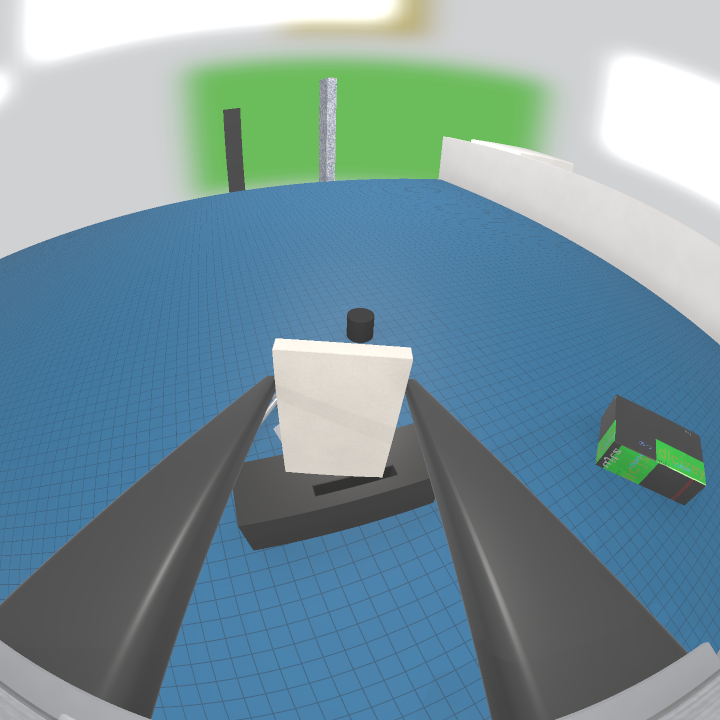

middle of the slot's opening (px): (355, 480)
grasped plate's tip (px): (334, 470)
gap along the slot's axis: 23.5 mm
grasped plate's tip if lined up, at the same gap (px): (356, 455)
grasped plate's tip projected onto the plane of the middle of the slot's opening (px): (335, 494)
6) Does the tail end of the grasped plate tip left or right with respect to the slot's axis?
right
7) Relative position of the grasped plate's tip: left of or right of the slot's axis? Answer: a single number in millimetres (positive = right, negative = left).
-10.4
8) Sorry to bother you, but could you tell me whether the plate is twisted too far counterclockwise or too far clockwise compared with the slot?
Clockwise
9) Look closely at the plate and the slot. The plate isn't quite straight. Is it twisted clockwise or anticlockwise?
clockwise
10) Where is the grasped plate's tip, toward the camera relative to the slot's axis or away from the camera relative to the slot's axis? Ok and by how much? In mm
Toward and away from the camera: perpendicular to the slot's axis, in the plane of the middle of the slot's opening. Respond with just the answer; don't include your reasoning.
toward, 8.4 mm
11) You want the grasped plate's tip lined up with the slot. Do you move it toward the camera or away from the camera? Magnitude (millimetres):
away, 8.4 mm
